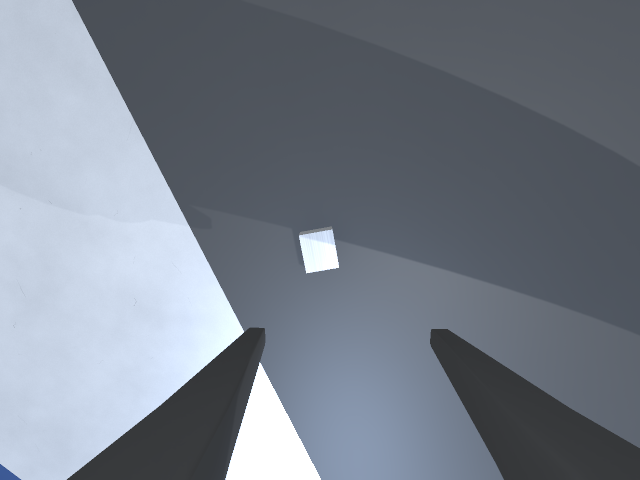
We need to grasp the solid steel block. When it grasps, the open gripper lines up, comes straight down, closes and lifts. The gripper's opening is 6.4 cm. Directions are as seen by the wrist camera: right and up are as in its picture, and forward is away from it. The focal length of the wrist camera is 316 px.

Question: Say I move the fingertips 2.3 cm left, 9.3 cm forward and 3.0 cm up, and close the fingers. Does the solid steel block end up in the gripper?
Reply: No.

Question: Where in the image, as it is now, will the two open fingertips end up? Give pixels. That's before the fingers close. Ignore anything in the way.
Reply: (255, 249) and (349, 250)

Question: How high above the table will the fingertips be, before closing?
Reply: 1.8 cm

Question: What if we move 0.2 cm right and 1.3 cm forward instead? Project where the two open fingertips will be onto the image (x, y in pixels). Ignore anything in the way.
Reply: (275, 325) and (424, 326)

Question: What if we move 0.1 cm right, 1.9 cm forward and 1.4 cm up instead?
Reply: (274, 290) and (417, 291)
